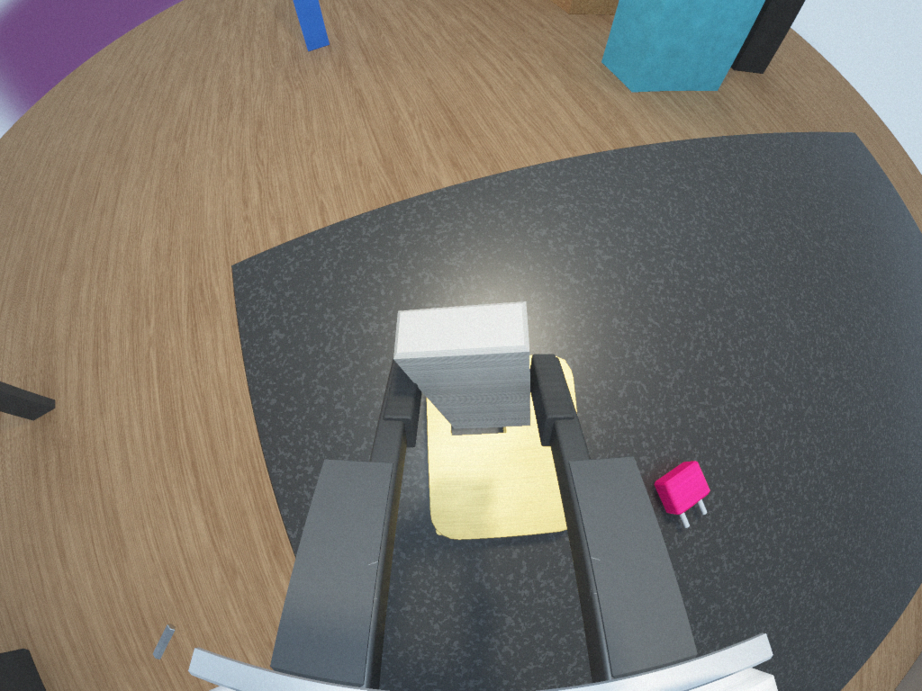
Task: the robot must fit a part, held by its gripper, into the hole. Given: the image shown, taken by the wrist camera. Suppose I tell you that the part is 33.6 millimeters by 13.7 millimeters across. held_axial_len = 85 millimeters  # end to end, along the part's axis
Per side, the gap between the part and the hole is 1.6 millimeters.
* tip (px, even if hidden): x=492, y=413
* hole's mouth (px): x=478, y=421
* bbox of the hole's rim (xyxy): [449, 407, 506, 435]
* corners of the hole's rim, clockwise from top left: x=449, y=410, x=504, y=407, x=506, y=432, x=450, y=435
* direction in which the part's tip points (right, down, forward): [0.16, 0.41, 0.90]
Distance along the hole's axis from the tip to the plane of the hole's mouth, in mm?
Unclear when looking along the axis: roughly 70 to 98 mm. A look from the side would settle it.
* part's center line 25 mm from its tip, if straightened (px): x=497, y=403
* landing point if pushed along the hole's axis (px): x=481, y=431
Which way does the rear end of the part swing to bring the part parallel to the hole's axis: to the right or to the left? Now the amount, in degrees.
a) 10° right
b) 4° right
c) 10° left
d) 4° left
a
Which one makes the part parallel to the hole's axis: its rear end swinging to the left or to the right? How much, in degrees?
10° right
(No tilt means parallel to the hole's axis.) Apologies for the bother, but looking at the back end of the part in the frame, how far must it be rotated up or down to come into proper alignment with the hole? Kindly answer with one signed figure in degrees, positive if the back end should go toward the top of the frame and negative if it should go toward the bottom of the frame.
-6°
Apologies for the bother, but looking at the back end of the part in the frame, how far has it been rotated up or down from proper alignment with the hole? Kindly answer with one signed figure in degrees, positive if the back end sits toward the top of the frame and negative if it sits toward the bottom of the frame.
+6°
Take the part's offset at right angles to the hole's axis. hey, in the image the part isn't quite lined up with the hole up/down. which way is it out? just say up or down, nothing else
down
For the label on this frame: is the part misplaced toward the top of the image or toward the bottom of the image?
Bottom
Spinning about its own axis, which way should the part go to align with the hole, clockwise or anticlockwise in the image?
It should go anticlockwise.
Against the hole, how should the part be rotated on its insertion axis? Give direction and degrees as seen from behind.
Anticlockwise 3°
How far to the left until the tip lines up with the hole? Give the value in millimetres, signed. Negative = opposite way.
+2
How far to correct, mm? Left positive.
2 mm
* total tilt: 12°
